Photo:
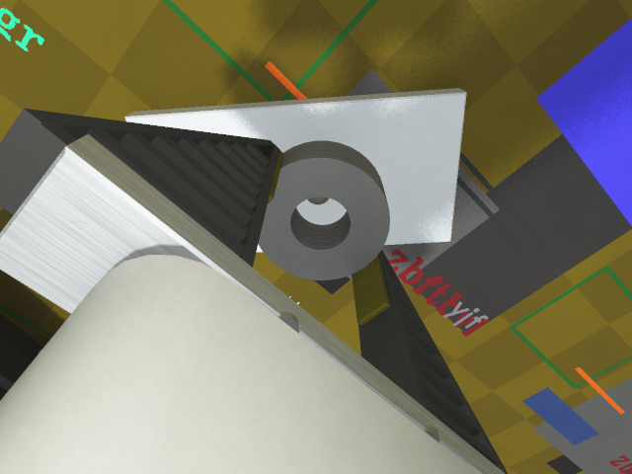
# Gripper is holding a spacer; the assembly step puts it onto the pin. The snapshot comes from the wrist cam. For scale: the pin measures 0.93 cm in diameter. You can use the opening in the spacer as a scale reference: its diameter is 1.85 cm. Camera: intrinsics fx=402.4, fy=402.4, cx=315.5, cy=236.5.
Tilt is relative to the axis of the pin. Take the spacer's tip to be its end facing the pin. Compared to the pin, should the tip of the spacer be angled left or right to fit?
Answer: Left.

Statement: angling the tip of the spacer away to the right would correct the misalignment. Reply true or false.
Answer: false

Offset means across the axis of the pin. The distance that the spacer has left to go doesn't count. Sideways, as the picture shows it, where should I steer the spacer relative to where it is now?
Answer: Further left

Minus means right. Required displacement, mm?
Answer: 1.5 mm
